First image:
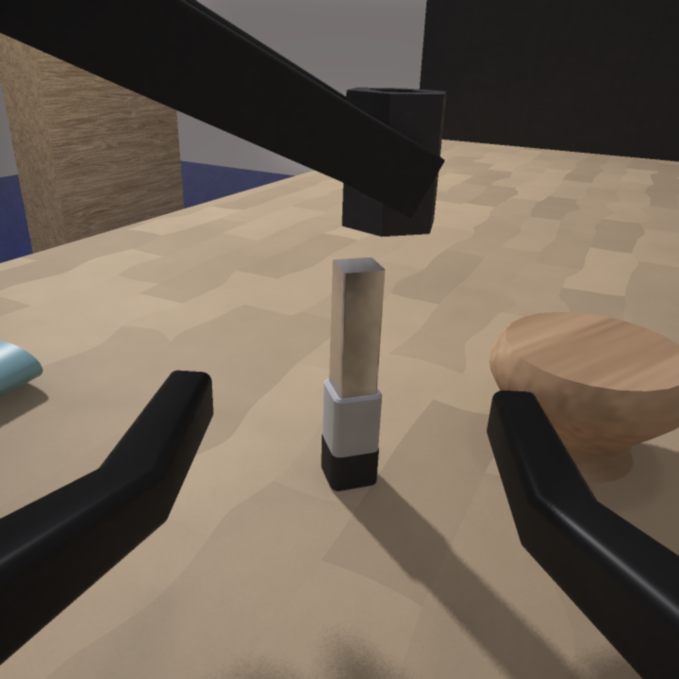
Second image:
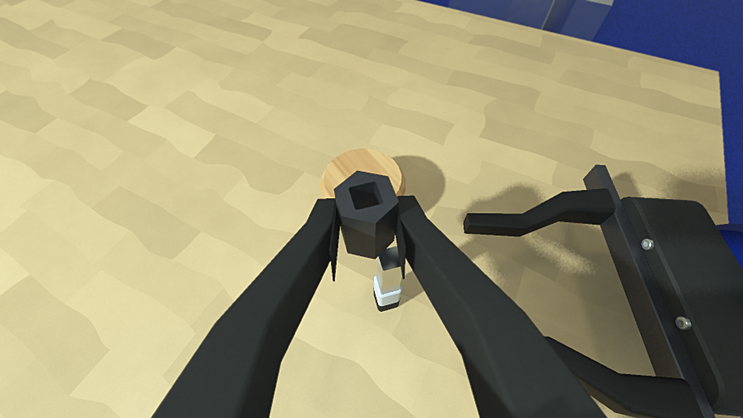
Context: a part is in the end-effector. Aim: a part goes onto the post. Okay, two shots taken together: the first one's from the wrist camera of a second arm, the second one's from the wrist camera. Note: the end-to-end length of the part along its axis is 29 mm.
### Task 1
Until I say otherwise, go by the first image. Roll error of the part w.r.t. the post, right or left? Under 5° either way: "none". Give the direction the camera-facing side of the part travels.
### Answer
none
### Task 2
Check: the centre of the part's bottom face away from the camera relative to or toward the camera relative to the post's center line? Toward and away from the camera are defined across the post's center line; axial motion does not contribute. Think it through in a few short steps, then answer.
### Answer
The first image: bottom at (388, 224), post at (358, 264)
The second image: bottom at (367, 235), post at (390, 258)
Let g be the gap along the axis, d the offset away from the first image's camera, and s the offset to the right in the first image
s ≈ 6.3 mm
In the first image it looks 9.6 mm out along the axis: 0.95 g + 0.31 d - 0.01 s = 9.6
In the second image it looks -10.7 mm across the axis (right is positive): -1.0 d - 0.04 s = -10.7
Solving: g = 6.8 mm, d = 10.4 mm
=> Away
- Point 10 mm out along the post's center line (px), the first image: (360, 220)
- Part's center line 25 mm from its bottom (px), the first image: (396, 109)
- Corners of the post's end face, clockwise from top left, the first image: (331, 259), (371, 257), (386, 270), (344, 273)
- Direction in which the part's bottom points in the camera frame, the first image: [-0.03, 0.90, 0.43]
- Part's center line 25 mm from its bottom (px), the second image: (366, 201)
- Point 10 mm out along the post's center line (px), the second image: (391, 247)
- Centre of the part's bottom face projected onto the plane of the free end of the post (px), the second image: (367, 242)
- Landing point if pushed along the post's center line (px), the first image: (386, 252)
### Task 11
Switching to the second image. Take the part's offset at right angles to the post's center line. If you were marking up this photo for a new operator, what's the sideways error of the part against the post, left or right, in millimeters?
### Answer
Left, 10.2 mm
